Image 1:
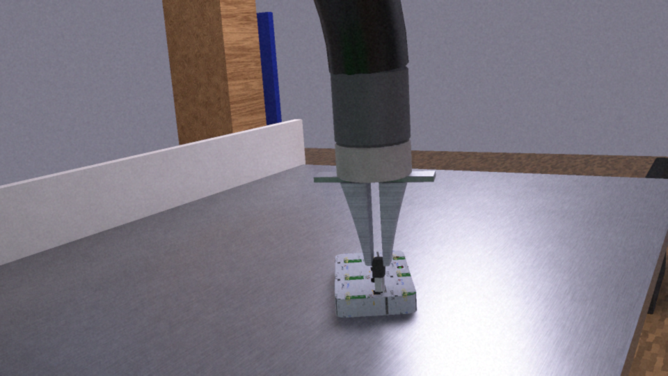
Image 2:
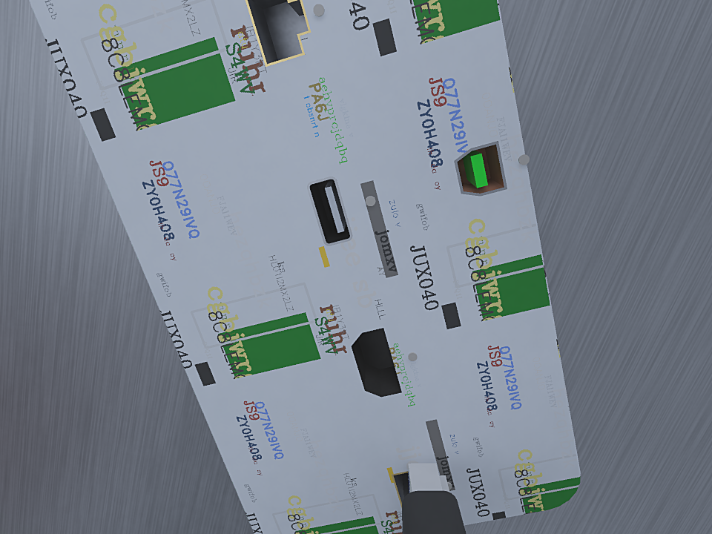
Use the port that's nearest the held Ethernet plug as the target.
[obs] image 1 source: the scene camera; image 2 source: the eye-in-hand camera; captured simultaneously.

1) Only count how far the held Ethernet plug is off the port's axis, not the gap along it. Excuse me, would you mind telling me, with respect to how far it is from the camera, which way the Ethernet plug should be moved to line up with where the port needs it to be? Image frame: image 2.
Farther from the camera
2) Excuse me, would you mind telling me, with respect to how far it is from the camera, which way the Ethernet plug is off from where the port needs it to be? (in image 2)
Too near the camera
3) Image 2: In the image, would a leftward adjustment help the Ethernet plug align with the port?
Yes
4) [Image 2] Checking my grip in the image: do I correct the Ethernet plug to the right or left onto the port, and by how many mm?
Left, 2.4 mm
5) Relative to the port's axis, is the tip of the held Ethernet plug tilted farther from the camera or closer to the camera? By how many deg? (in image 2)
7° farther
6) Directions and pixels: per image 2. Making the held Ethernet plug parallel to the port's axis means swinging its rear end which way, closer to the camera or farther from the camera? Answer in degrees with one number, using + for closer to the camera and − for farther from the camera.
-7
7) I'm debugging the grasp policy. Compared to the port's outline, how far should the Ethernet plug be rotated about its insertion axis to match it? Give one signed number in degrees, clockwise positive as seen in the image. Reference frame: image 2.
-13°
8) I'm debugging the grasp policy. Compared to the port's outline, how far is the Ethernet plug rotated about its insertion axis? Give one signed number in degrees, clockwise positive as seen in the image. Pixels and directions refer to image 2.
13°
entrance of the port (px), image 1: (376, 292)
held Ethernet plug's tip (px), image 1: (379, 290)
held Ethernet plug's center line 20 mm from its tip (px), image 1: (378, 271)
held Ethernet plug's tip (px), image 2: (422, 484)
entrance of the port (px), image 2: (413, 492)
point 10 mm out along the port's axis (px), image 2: (416, 524)
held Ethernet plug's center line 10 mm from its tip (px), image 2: (427, 512)
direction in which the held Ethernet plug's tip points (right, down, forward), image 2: [0.04, -0.19, 0.98]
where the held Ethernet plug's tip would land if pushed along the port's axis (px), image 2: (421, 482)
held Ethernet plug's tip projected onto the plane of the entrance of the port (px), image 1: (379, 291)
